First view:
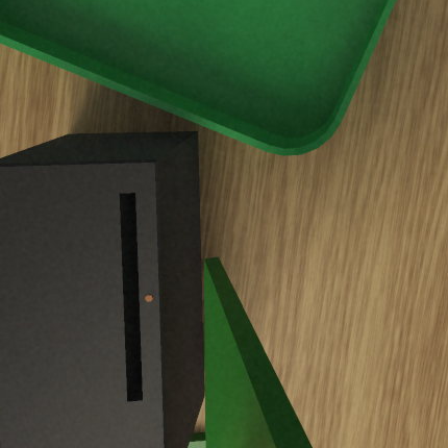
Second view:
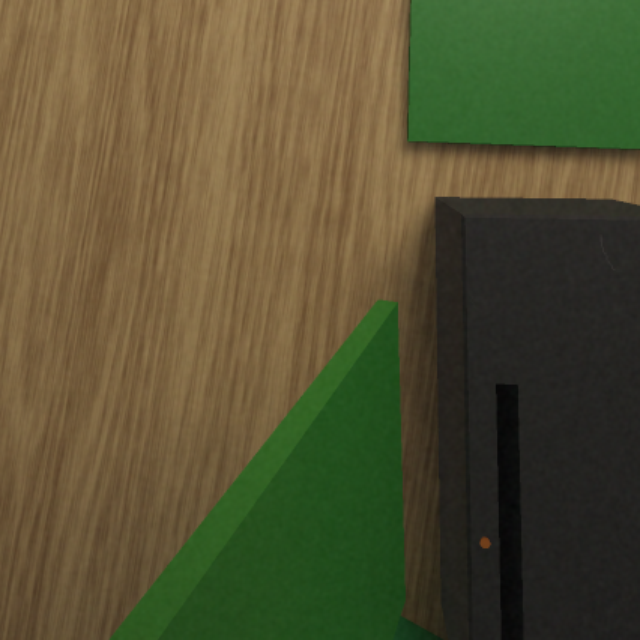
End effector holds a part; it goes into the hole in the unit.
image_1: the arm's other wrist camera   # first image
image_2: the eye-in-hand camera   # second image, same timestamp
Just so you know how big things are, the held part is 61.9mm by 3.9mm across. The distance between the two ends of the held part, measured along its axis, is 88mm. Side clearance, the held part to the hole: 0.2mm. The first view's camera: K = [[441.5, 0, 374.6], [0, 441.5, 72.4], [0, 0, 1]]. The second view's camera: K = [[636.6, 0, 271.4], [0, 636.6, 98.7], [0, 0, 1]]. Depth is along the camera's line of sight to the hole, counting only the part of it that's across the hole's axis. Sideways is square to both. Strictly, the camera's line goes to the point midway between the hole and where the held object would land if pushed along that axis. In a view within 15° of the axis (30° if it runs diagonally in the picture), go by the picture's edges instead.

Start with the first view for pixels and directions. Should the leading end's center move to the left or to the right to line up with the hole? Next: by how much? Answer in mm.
29.7 mm left
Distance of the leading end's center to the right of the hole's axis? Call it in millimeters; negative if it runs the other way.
29.7
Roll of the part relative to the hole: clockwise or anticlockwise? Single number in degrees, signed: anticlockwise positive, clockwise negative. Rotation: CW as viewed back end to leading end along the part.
-0.1
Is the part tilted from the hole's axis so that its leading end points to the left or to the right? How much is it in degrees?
13.2 deg left
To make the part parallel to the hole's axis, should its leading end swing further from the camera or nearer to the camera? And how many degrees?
17.9 deg nearer
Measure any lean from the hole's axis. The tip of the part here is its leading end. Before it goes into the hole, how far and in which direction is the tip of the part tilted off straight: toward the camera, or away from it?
17.9° away from the camera
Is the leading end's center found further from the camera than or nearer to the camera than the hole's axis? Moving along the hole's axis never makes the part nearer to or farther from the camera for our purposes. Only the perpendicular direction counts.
Further
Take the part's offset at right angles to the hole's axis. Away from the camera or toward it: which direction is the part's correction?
Toward the camera.
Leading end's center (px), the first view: [212, 369]
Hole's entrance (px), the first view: [131, 298]
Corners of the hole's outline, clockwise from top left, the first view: [119, 193], [135, 192], [142, 400], [127, 401]
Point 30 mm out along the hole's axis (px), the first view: [73, 376]
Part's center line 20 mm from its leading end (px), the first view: [222, 410]
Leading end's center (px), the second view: [392, 451]
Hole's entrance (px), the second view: [510, 544]
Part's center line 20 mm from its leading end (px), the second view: [359, 521]
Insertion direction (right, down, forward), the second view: [0.12, 0.07, 0.99]
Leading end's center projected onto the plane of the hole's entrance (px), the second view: [390, 438]
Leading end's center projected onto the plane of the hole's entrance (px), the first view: [216, 355]
